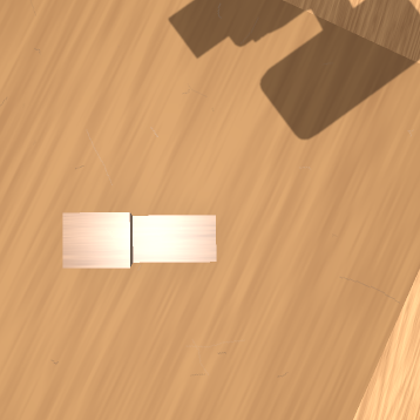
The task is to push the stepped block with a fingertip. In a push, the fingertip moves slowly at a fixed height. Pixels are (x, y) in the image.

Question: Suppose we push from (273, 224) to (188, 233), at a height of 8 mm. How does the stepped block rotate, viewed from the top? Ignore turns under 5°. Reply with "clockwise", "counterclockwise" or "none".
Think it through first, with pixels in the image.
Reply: In the image, it goes mostly left.
The center of mass is at (118, 239).
The push's line passes through the center of mass.
Pushing left, through the center of mass, slides it with almost no turn.
Answer: none
